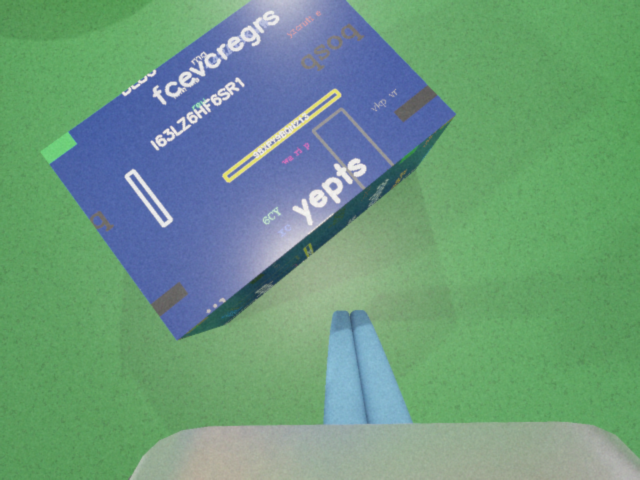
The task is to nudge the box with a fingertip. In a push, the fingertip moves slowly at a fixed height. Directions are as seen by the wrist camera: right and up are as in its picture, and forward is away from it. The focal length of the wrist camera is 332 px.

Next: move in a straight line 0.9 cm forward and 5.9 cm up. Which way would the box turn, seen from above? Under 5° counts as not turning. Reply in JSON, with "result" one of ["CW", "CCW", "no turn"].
{"result": "CCW"}

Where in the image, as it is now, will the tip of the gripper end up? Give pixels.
[348, 184]
